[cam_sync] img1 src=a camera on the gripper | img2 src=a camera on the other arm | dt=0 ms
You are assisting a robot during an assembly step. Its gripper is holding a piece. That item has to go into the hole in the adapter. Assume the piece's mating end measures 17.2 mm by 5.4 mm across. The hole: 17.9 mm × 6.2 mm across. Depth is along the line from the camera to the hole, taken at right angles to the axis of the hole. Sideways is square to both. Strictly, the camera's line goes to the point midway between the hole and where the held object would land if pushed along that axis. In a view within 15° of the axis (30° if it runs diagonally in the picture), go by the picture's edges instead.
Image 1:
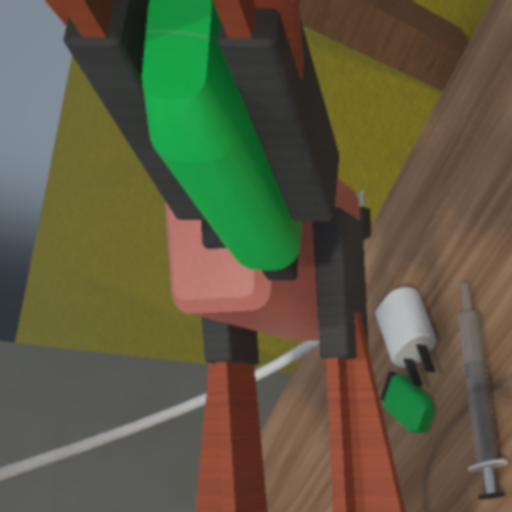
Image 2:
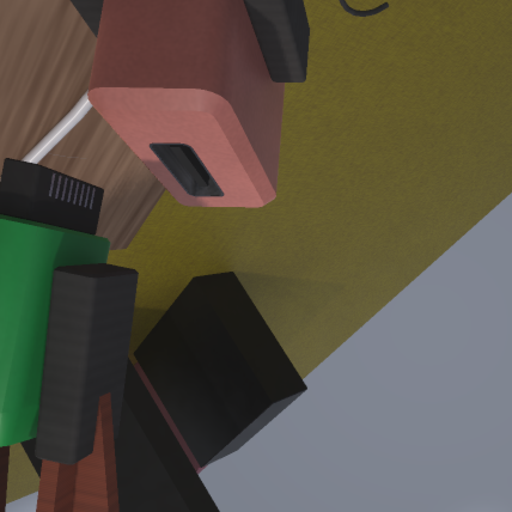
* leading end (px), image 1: (284, 234)
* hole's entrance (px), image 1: (216, 195)
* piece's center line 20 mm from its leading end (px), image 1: (243, 161)
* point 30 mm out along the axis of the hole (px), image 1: (95, 130)
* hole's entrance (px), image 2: (189, 172)
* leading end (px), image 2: (59, 174)
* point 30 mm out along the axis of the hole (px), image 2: (169, 337)
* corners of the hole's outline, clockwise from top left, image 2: (149, 144), (188, 144), (223, 195), (191, 195)
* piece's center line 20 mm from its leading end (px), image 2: (35, 298)
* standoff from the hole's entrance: 0.6 cm
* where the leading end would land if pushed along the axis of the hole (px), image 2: (65, 141)
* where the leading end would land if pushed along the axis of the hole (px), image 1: (300, 243)
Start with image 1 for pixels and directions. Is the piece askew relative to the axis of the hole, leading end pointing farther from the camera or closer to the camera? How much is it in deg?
2 degrees farther
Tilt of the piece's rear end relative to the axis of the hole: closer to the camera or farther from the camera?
closer
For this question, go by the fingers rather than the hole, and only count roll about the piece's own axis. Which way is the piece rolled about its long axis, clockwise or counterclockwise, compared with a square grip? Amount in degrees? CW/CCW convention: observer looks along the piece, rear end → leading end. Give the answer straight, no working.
0 degrees
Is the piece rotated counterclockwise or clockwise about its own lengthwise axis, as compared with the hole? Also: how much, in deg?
0 degrees
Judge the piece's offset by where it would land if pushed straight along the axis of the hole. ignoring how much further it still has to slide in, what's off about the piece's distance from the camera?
it's too close
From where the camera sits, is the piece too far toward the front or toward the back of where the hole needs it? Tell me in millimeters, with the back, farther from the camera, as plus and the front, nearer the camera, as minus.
-19 mm
